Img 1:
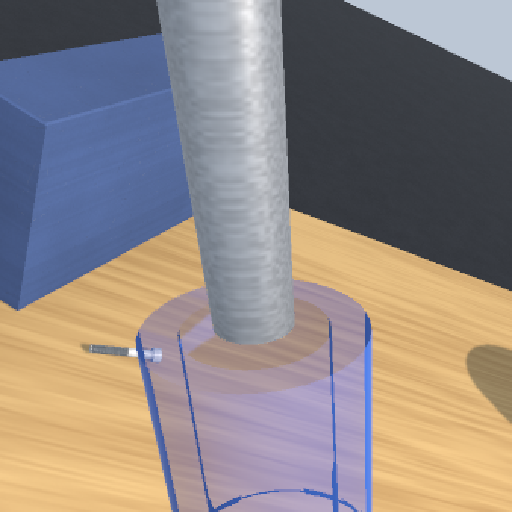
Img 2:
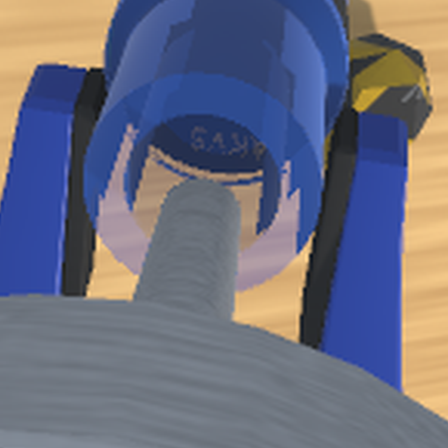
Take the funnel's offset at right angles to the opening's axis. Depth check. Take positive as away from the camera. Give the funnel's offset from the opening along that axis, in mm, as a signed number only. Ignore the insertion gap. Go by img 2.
+1.8
